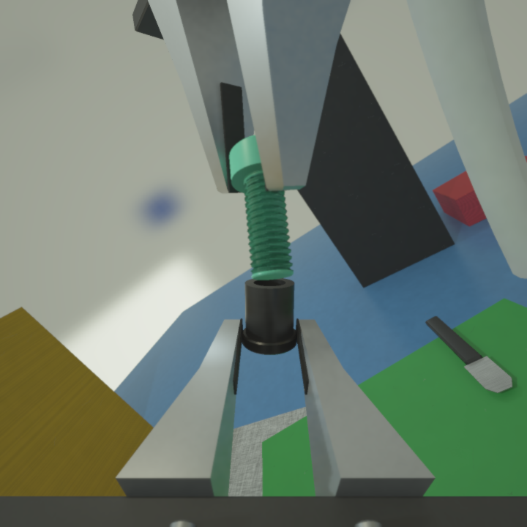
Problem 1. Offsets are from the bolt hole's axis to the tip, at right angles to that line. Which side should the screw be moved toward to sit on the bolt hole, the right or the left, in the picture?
left
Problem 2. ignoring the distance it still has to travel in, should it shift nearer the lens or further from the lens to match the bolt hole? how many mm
further from the lens, 32.9 mm
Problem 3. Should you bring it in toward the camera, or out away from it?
Out away from it
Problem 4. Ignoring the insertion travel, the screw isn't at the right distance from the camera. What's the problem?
It's too close to the camera.
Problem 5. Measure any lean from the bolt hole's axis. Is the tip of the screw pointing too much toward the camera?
Yes
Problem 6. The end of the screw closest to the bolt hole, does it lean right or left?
It leans right.
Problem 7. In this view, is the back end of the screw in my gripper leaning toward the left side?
Yes
